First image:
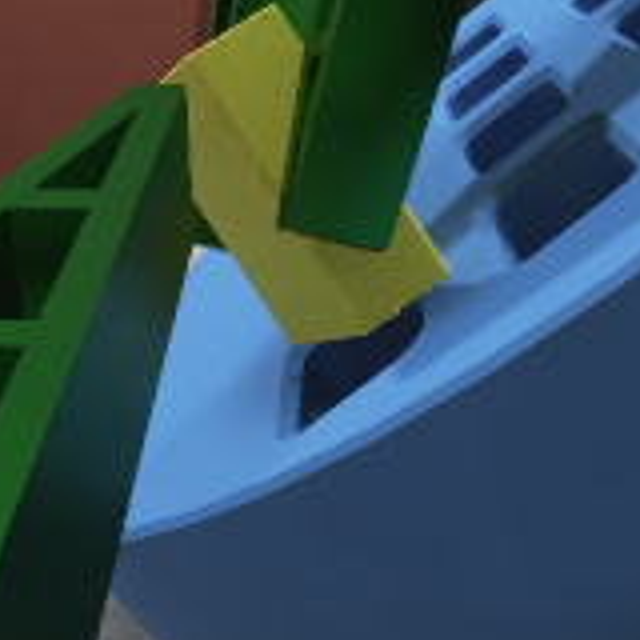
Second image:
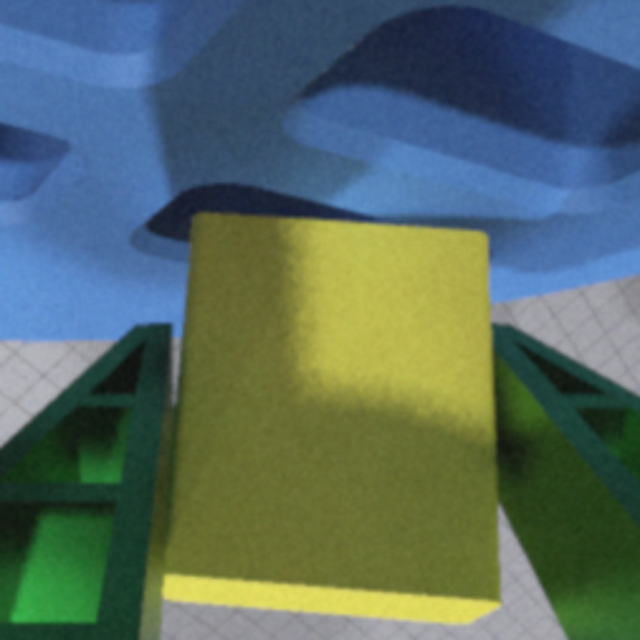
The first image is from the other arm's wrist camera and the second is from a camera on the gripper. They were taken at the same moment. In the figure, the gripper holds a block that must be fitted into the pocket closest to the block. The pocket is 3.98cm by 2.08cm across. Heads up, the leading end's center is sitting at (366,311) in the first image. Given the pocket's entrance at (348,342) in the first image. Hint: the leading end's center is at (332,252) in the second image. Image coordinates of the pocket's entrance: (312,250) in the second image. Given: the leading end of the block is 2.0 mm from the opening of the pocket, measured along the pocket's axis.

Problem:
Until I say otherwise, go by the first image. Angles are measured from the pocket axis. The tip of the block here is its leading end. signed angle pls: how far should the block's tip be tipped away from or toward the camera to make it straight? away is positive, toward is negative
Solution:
+5.2°

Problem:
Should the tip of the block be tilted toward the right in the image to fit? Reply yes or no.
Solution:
yes

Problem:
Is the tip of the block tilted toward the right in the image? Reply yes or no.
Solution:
no

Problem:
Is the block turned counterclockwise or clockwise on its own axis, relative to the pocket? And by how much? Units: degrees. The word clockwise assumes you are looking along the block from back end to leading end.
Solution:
27.5° counterclockwise

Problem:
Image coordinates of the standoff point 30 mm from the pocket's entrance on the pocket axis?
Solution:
(209,177)

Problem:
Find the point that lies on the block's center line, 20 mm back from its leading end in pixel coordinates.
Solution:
(286,190)

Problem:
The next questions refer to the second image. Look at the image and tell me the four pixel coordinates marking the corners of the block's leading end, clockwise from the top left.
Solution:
(192,210), (491,231), (458,290), (193,271)

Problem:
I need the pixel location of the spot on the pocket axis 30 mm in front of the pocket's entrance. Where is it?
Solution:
(312,490)

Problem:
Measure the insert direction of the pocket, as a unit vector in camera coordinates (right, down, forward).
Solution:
[0.03, -0.97, 0.25]

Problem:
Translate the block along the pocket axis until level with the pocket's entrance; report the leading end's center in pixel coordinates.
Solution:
(332,237)

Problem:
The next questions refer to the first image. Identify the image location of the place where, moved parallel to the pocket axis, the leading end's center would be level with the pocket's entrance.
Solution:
(375,322)

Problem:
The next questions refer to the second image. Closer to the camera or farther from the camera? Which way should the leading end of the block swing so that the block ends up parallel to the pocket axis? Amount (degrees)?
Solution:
8.1° closer

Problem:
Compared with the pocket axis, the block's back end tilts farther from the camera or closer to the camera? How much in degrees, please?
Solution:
8.1° closer
